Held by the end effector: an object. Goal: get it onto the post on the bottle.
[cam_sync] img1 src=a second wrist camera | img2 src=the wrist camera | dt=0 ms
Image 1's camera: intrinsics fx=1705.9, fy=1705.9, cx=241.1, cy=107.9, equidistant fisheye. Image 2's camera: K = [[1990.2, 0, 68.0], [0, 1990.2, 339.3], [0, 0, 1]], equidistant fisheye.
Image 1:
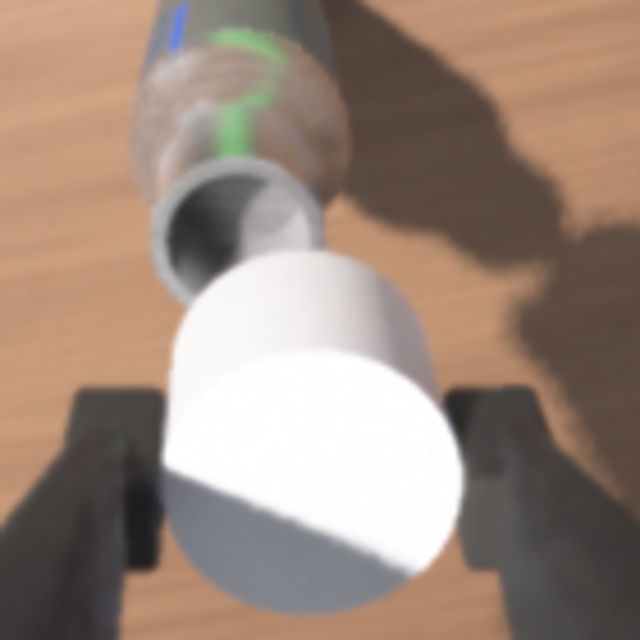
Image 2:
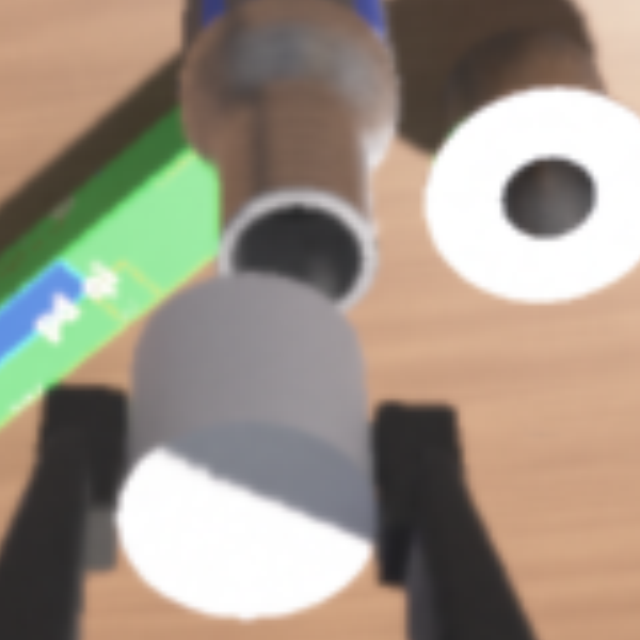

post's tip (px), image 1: (237, 242)
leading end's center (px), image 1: (301, 369)
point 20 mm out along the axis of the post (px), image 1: (237, 327)
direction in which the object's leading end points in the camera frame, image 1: [0.00, -0.26, 0.97]
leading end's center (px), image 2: (248, 367)
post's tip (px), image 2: (296, 261)
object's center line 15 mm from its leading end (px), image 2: (248, 479)
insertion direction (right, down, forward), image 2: [0.07, -0.58, 0.81]
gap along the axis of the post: 21.6 mm
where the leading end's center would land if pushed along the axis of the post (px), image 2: (246, 232)
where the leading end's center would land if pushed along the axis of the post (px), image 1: (293, 273)

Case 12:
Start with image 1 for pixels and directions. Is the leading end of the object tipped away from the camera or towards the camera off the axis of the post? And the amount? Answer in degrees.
0 deg

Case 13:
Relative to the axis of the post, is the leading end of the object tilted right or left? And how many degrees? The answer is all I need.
0 deg

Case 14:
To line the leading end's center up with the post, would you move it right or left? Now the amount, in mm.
4.9 mm left

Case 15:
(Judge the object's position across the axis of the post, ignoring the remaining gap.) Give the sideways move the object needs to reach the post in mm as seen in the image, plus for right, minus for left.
-4.9 mm

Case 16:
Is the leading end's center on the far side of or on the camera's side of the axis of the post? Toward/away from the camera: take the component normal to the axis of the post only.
far side

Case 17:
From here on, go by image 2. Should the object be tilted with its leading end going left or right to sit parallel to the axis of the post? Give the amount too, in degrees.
0 deg
